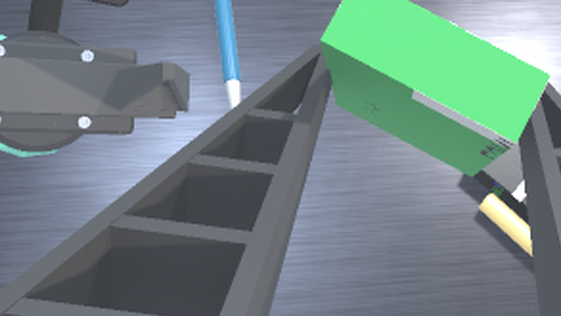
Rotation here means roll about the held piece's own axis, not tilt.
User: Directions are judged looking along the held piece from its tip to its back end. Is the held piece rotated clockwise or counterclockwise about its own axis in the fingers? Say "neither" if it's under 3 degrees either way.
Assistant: Counterclockwise
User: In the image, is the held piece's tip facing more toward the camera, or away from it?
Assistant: Away
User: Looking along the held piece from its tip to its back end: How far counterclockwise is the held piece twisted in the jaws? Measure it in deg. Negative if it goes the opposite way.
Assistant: 21
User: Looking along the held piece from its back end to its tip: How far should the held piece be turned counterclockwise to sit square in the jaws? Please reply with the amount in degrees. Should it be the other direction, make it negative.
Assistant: 21
